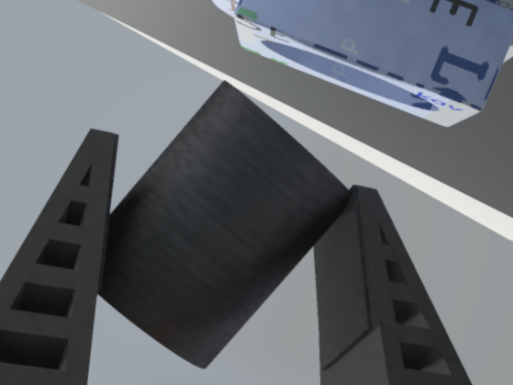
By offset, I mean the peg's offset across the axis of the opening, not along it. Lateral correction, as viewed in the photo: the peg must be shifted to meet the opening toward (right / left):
Right

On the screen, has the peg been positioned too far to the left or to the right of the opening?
It has been positioned too far to the left.

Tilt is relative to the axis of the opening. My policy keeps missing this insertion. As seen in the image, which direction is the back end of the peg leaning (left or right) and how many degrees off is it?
Left, 19 degrees

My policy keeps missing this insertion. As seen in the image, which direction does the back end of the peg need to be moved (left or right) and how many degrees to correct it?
Right, 19 degrees
